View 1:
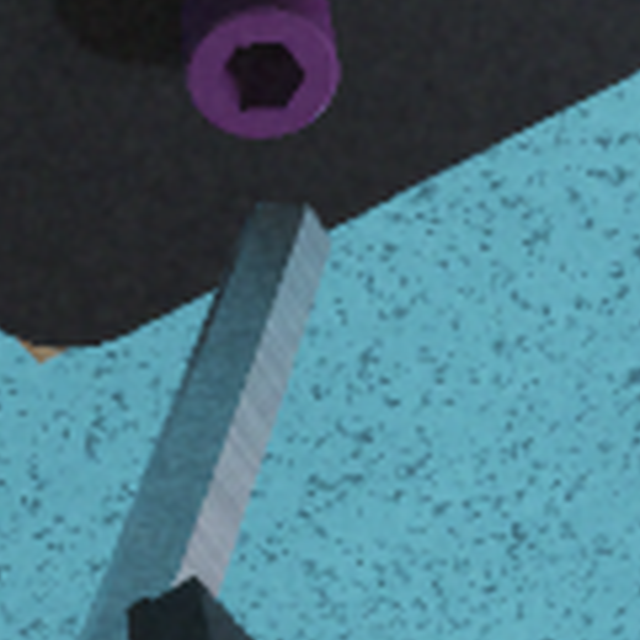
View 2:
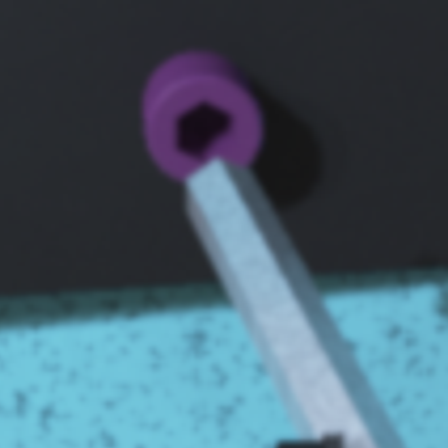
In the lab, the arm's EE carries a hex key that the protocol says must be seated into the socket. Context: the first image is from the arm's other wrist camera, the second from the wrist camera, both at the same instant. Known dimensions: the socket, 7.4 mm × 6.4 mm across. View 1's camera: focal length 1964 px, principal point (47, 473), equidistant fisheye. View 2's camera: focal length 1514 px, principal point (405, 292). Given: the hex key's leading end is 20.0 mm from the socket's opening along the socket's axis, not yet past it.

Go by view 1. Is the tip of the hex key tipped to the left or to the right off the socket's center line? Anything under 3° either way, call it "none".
Right
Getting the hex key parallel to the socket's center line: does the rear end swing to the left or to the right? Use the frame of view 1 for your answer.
Right
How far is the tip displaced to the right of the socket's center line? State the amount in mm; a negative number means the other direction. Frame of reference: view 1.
0.6
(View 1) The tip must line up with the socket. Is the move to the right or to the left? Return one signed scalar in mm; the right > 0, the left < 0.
-0.6
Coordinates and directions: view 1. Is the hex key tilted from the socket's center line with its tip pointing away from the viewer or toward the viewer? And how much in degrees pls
Away, 4.7°
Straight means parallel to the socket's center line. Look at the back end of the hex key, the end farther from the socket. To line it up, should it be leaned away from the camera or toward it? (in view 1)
Away
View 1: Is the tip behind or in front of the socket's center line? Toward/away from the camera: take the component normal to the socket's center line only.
Behind
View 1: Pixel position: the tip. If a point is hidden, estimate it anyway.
(286, 235)
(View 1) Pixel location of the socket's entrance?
(261, 77)
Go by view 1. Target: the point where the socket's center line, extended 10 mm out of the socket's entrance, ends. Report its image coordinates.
(268, 146)
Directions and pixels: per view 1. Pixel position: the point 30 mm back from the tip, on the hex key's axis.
(190, 501)
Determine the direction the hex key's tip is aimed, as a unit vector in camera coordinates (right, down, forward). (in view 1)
[0.29, -0.64, 0.71]
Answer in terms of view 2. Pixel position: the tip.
(217, 188)
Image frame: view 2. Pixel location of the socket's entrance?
(205, 132)
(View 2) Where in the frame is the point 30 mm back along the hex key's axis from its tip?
(315, 374)
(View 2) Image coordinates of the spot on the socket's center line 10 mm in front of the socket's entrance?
(211, 164)
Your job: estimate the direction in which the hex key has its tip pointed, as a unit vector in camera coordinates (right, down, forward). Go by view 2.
[-0.36, -0.56, 0.75]
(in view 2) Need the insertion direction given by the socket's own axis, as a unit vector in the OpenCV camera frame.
[-0.18, -0.42, 0.89]
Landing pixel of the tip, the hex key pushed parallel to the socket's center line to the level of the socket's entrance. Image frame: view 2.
(204, 121)
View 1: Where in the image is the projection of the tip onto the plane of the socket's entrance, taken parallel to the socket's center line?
(270, 87)
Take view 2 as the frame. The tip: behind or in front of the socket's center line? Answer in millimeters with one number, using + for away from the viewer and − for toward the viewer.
-1.2
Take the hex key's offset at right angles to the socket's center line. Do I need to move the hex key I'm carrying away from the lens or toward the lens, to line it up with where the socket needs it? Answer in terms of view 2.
I need to move it away from the lens.
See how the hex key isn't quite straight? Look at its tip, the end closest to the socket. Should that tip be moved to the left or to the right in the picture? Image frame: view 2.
Right
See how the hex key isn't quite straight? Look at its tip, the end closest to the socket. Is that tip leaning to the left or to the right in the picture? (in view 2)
Left
